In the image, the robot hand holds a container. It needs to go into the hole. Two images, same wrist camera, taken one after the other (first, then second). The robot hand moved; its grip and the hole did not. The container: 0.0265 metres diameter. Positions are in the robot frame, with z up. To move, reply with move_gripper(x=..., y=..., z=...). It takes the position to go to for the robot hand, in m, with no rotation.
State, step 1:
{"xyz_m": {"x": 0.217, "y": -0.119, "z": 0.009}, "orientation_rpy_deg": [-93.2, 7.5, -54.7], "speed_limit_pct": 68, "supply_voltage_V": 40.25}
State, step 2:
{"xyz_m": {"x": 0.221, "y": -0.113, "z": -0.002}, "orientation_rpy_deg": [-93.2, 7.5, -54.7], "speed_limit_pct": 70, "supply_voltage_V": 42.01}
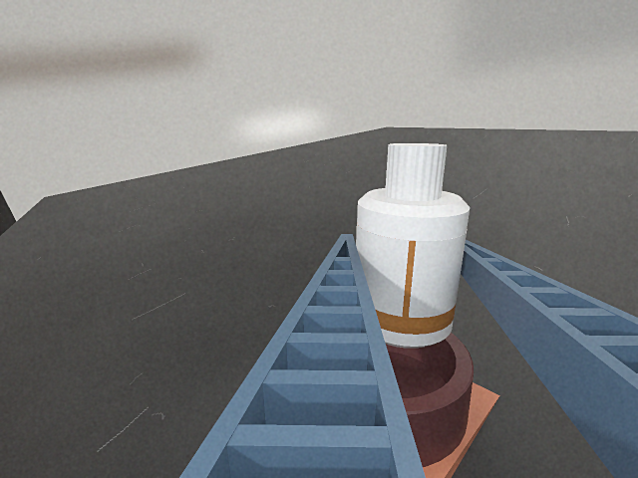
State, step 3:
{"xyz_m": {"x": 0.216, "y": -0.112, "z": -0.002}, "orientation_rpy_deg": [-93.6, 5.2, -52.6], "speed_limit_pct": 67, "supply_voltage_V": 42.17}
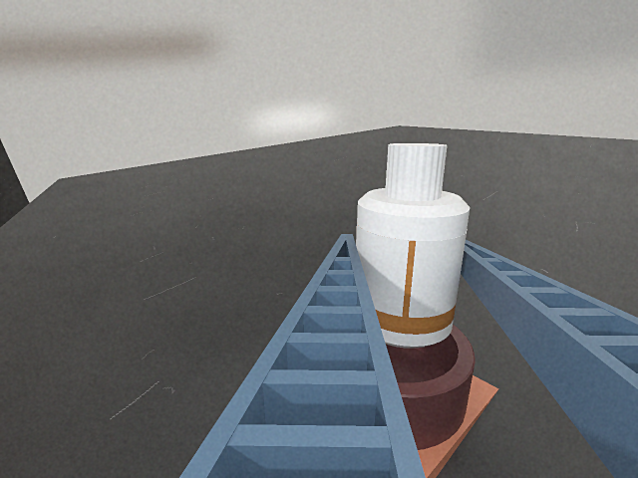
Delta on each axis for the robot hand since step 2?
{"x": -0.005, "y": 0.001, "z": 0.000}

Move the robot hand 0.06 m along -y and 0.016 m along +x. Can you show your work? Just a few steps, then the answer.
Now at {"x": 0.216, "y": -0.112, "z": -0.002}
Move by {"x": 0.016, "y": -0.060, "z": 0.000}
x: 0.216 + 0.016 = 0.232
y: -0.112 - 0.060 = -0.172
z: -0.002 + 0.000 = -0.002
Answer: move_gripper(x=0.232, y=-0.172, z=-0.002)
